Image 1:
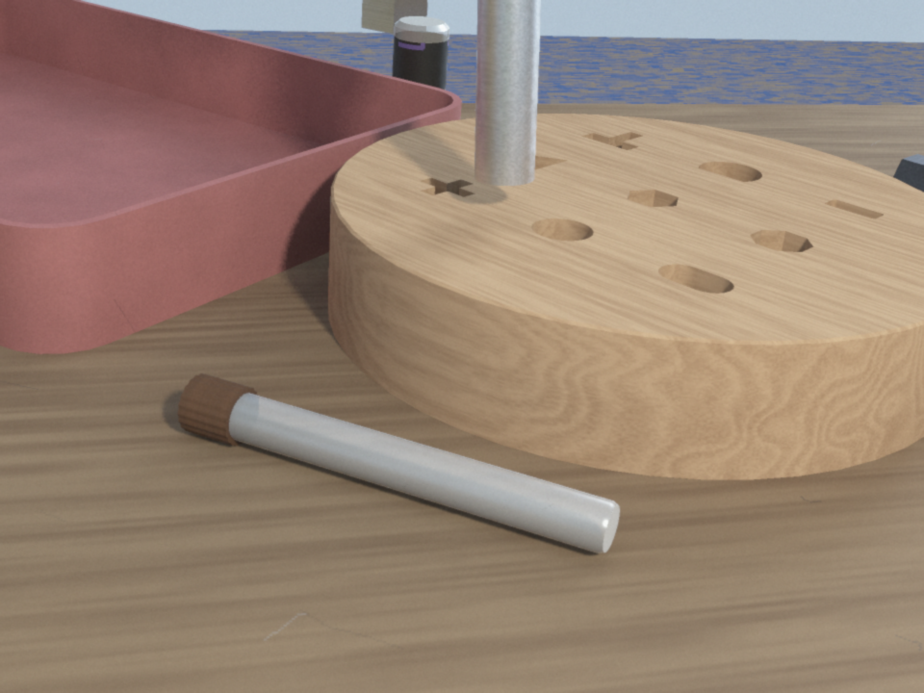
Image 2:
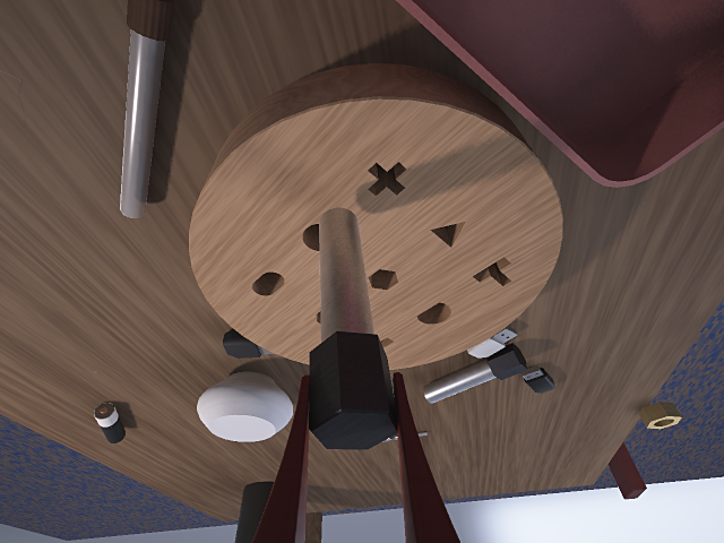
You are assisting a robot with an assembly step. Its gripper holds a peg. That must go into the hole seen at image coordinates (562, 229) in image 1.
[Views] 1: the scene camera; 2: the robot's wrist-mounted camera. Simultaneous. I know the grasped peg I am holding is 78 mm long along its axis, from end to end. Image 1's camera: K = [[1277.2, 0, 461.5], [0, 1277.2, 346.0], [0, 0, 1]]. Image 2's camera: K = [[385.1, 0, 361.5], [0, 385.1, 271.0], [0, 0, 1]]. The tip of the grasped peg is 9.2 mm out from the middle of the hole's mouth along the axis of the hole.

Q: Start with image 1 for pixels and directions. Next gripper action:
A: Tilt the peg's rear end 3.4 deg right and 3.0 deg to the near side, pivoting on its tip. Move the peg 0.015 m right and 0.006 m to the near side. Then push it straight in.
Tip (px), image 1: (504, 177)
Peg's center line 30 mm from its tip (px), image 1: (507, 49)
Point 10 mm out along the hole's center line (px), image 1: (567, 189)
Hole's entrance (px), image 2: (320, 238)
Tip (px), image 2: (338, 224)
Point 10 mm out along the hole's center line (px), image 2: (319, 254)
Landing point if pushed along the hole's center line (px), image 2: (338, 209)
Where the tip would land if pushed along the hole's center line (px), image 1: (501, 214)
